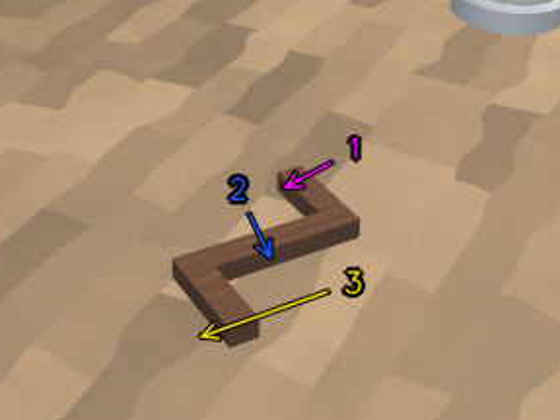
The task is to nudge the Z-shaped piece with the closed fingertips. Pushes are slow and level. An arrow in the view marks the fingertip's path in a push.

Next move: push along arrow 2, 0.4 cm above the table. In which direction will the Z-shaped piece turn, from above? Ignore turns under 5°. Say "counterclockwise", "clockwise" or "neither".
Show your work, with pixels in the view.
The push goes from [249, 214] to [269, 256].
In the view, it goes mostly down.
The center of mass is at [269, 247].
The push's line passes through the center of mass.
Pushing down, through the center of mass, slides it with almost no turn.
Answer: neither
